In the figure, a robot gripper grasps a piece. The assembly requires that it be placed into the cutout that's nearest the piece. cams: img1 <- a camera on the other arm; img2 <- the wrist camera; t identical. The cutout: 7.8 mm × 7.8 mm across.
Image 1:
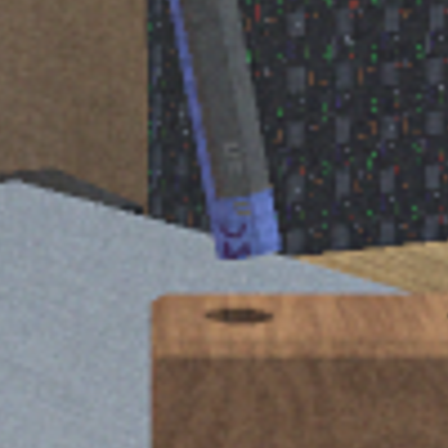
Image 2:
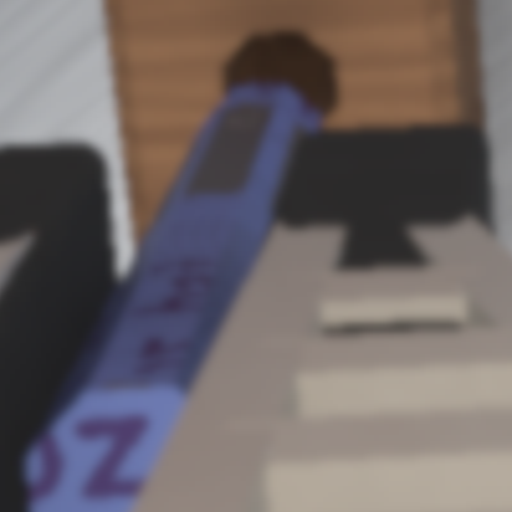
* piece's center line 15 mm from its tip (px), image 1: [226, 127]
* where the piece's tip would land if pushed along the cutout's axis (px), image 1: [247, 315]
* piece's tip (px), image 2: [263, 142]
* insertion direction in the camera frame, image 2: [-0.03, -0.29, 0.96]
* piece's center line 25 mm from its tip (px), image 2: [229, 236]
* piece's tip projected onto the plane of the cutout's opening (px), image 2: [275, 99]
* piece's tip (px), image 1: [248, 252]
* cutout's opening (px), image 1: [239, 314]
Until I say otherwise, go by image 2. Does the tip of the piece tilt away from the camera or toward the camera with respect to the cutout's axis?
away
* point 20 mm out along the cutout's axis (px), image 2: [245, 206]
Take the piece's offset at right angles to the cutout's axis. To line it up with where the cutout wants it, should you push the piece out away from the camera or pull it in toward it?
Pull in
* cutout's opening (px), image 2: [279, 87]
